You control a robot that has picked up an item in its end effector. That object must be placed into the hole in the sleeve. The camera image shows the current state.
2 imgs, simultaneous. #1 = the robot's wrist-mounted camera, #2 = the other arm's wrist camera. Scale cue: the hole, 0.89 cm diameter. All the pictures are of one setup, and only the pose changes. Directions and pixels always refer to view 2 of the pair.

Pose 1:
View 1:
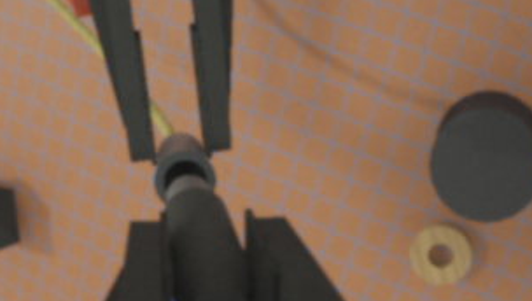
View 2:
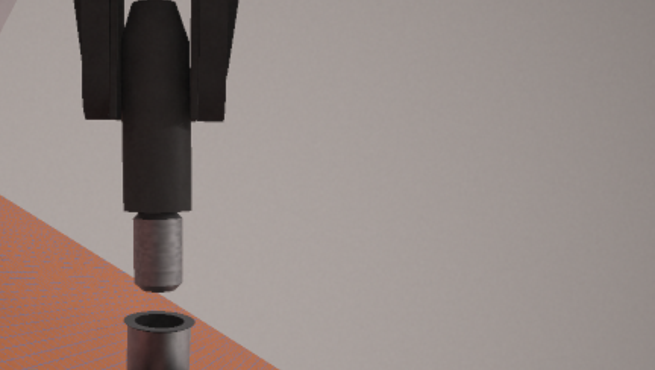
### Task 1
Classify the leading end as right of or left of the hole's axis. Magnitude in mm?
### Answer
Left, 0.3 mm
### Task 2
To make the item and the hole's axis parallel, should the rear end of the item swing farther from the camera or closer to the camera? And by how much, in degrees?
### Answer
Closer, 3°
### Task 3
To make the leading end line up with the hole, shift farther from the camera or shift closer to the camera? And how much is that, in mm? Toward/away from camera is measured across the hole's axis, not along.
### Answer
Closer, 1.4 mm
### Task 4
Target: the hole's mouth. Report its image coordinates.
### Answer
x=159, y=321
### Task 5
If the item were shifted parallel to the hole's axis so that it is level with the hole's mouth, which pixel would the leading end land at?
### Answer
x=157, y=318

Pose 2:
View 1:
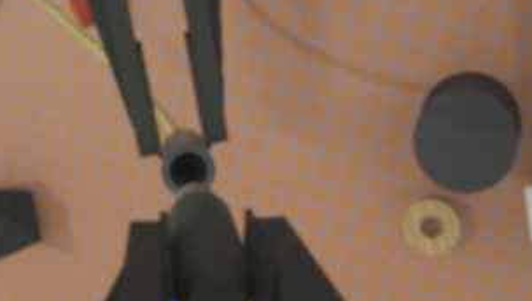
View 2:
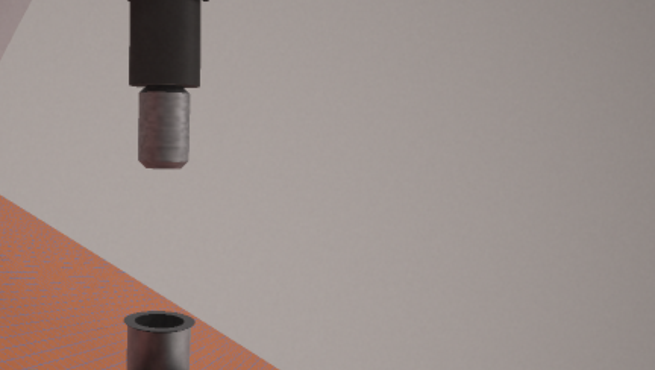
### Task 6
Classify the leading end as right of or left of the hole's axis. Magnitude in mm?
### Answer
0.0 mm
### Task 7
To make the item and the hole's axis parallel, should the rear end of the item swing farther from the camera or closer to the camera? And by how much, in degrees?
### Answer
0°
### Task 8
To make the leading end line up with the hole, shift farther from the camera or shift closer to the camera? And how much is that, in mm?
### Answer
0.0 mm
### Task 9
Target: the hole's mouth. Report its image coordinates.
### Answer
x=159, y=321
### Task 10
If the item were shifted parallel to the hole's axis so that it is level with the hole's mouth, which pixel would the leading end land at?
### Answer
x=159, y=321

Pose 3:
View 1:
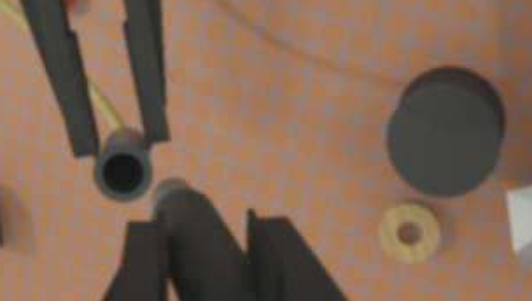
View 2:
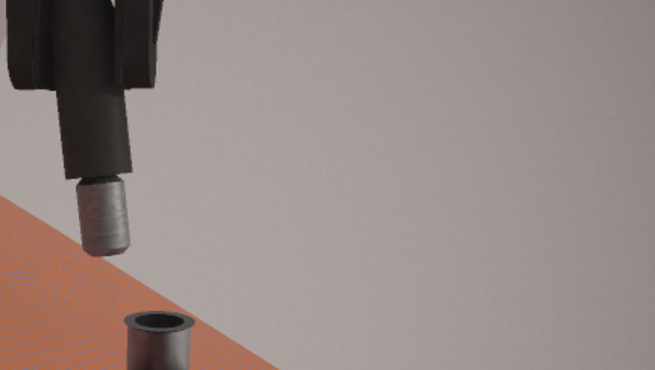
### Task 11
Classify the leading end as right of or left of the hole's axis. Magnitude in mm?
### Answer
Left, 9.5 mm
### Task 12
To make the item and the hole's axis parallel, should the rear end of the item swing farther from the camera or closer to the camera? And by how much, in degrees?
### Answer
Closer, 4°
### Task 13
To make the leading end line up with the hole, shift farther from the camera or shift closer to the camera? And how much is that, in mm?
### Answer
Closer, 3.5 mm
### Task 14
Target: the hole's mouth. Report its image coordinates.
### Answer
x=159, y=321
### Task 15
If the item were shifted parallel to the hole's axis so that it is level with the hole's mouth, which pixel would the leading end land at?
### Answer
x=107, y=314

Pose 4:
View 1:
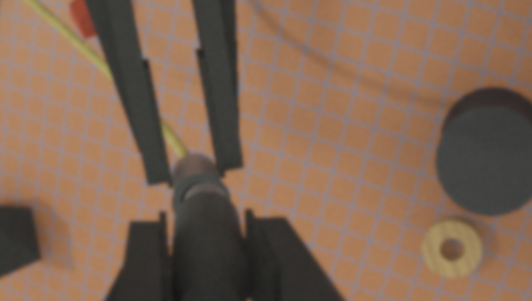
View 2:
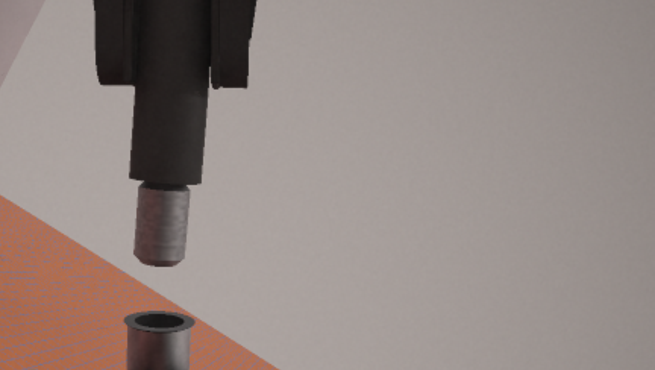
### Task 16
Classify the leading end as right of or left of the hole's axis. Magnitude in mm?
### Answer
Left, 0.4 mm
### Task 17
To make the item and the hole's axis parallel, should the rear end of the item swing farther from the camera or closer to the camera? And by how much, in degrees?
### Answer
0°
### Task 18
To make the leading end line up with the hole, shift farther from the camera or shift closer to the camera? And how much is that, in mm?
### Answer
Farther, 3.2 mm
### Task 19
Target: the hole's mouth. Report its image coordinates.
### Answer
x=159, y=321
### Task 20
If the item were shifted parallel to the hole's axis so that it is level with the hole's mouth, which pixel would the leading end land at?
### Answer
x=156, y=326

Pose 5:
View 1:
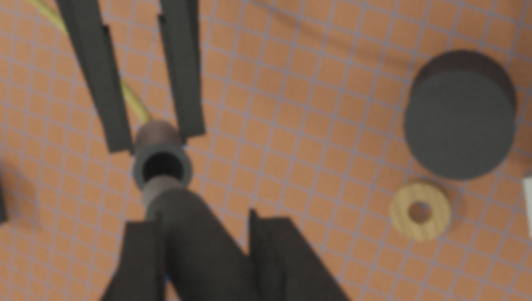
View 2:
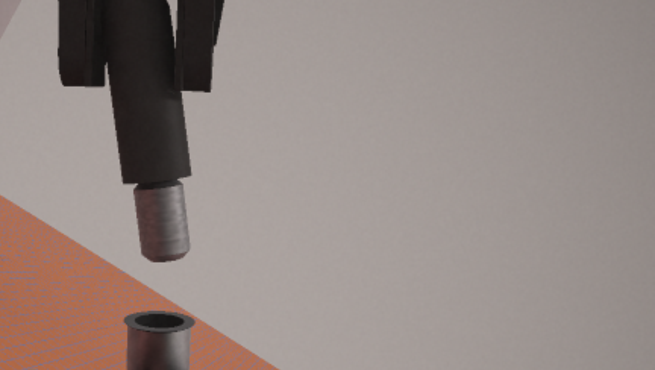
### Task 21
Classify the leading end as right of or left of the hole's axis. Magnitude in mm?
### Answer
Right, 1.0 mm
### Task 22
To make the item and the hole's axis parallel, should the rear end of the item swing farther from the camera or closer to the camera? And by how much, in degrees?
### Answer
0°
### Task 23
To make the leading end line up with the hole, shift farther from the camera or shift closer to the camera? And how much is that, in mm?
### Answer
Closer, 1.3 mm
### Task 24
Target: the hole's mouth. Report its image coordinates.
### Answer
x=159, y=321
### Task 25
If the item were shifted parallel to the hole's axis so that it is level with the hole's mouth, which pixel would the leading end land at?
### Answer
x=165, y=319
